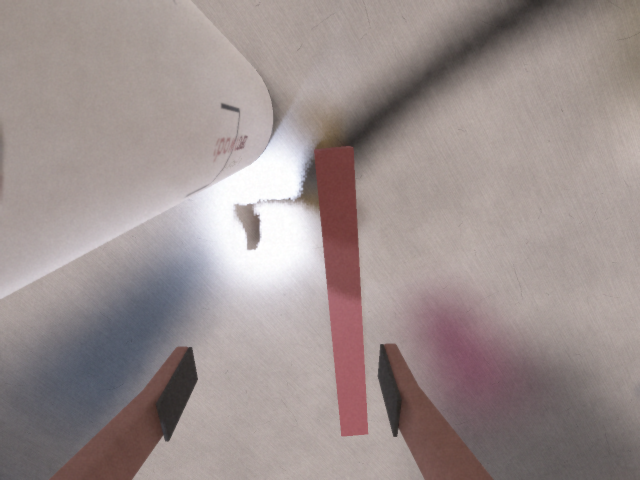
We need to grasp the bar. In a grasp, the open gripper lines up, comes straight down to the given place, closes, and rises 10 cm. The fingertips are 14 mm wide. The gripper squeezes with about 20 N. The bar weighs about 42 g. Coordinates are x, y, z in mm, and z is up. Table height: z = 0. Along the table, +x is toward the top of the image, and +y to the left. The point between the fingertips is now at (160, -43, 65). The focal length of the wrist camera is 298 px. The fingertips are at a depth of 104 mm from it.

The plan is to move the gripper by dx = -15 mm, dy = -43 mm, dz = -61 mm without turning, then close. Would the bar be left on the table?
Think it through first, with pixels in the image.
Open fingertips: (316, 303) and (430, 302)
Their height above the table: 5 mm
Way in: clear.
The fingers overlap it by 11 mm from their tips.
Width at the pads: 16 mm
Once gripped, the pads press on it head-on.
Weight: about 42 g
Center of mass: (344, 311), 3 mm horizontally from the middle of where it's gripped
The pads can hold that.
Answer: No
